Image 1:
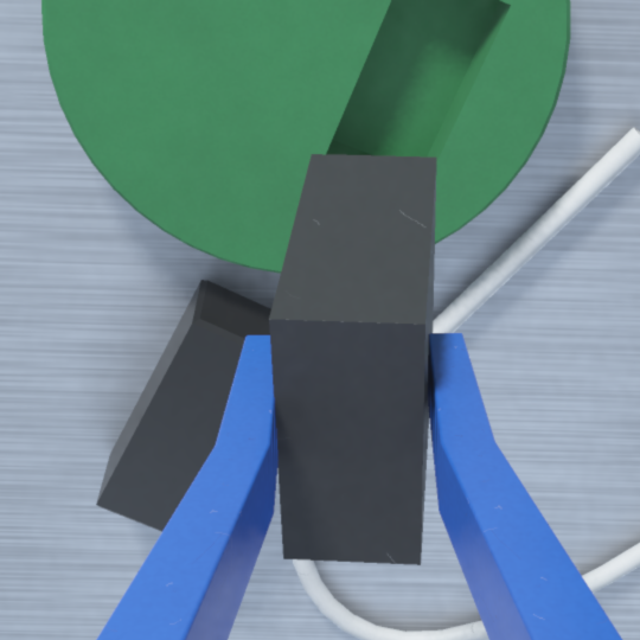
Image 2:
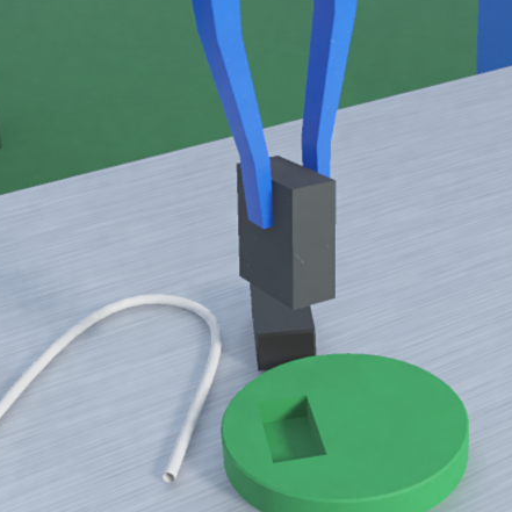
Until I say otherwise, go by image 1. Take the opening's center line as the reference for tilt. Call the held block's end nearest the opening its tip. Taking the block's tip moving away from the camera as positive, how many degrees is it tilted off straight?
-3°
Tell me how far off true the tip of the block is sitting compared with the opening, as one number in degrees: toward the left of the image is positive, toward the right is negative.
-5°
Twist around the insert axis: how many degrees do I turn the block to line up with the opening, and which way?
23°, clockwise
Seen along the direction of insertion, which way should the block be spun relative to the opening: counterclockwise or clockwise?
It should be spun clockwise.
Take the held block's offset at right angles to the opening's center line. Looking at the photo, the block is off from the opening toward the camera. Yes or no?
No
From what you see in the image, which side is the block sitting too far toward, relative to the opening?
The left
